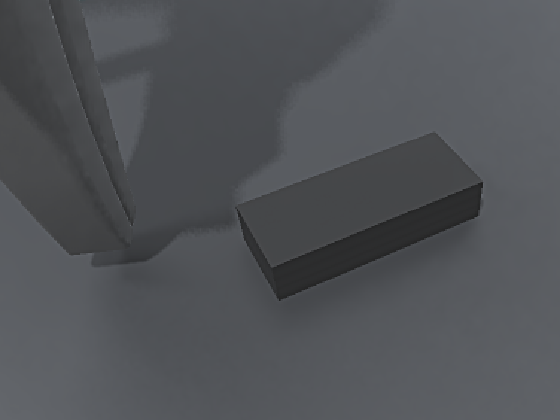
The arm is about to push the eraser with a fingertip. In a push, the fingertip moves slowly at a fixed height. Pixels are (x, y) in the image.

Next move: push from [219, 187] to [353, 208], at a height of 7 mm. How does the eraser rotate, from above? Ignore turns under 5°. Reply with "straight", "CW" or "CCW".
CCW
